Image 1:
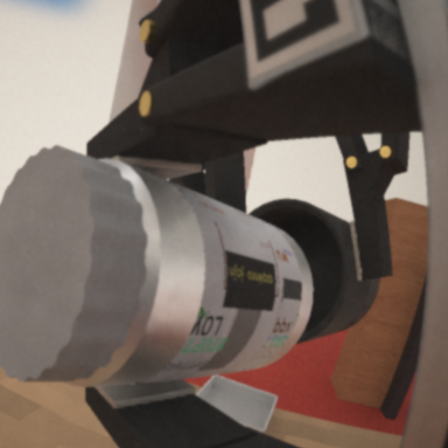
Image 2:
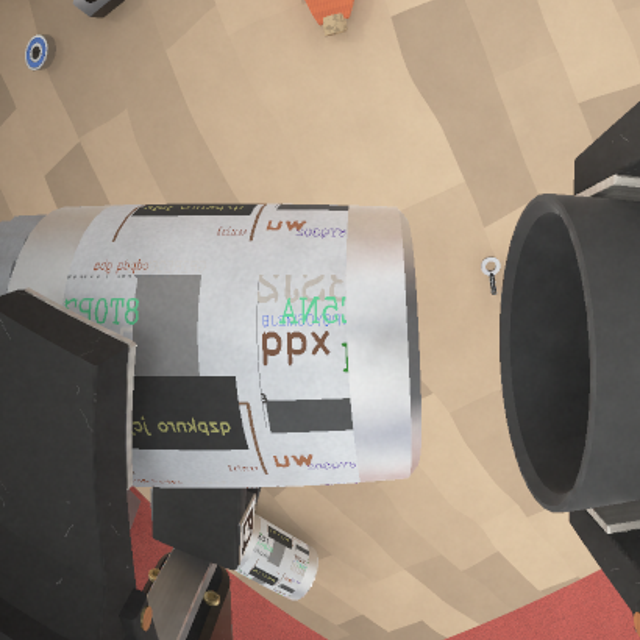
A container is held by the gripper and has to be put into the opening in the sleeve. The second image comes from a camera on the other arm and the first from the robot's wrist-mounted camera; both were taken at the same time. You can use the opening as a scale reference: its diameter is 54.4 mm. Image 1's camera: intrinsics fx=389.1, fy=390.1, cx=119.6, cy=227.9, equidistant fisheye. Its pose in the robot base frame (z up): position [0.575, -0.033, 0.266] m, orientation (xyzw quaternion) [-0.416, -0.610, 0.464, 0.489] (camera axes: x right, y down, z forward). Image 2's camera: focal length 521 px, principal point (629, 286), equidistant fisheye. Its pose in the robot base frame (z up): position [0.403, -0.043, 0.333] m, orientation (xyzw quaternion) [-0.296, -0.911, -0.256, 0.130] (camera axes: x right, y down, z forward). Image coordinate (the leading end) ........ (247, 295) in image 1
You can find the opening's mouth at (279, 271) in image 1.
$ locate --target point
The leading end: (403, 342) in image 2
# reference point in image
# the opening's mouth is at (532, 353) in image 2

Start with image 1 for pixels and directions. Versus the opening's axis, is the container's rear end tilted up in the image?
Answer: yes
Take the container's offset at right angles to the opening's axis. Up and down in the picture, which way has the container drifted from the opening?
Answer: Down
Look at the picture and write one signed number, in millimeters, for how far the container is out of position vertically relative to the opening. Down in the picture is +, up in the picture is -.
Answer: +10 mm
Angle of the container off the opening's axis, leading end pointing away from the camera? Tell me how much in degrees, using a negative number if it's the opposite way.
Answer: 0
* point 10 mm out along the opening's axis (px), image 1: (268, 270)
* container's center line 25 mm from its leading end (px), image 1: (206, 290)
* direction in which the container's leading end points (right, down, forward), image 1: [0.76, 0.20, 0.61]
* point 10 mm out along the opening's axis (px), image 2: (481, 355)
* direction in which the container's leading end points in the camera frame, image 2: [0.86, 0.00, 0.51]
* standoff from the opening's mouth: 24 mm
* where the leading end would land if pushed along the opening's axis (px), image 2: (520, 341)
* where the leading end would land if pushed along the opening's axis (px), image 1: (278, 295)
